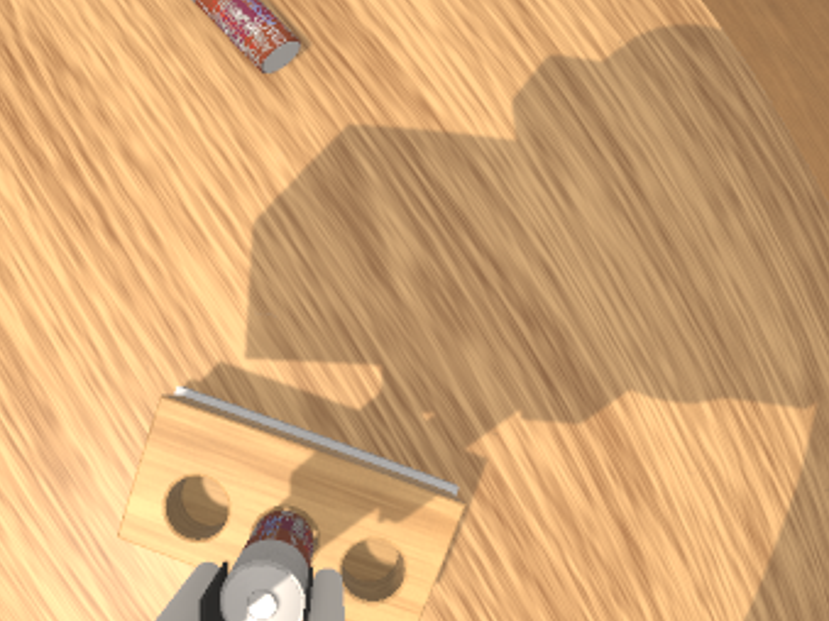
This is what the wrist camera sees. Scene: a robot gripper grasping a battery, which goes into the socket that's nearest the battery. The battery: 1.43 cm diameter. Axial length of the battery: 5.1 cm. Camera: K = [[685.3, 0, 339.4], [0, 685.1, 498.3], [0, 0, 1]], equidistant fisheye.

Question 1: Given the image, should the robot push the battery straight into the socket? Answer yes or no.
Yes. It's lined up and straight, so push it straight in.
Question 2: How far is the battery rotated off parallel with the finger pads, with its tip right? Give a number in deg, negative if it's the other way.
0
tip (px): x=283, y=540
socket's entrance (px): x=284, y=540
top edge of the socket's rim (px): x=284, y=508
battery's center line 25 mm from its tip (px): x=274, y=566
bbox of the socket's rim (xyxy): [252, 508, 317, 571]
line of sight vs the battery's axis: 13°
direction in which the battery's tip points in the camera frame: [-0.01, -0.15, 0.99]
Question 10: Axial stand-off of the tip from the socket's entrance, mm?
Hard to tell when looking along the axis: about 0 to 14 mm. A look from the side would help.
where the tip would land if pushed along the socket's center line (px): x=283, y=539
